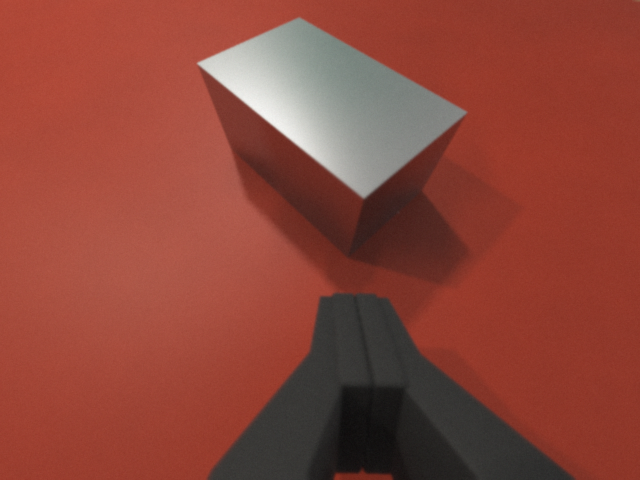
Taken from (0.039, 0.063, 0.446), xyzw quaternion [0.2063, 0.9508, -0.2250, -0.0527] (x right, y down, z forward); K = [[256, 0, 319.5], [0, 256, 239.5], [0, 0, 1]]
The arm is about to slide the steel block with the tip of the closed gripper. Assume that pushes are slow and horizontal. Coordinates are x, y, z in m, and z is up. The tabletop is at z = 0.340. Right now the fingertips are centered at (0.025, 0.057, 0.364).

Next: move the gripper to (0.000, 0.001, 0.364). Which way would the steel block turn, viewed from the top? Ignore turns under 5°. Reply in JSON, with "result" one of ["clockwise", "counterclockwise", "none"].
{"result": "counterclockwise"}

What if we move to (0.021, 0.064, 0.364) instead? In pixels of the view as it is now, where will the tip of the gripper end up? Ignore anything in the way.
(374, 343)

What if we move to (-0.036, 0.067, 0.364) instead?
(526, 277)

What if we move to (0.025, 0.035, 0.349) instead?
(320, 280)
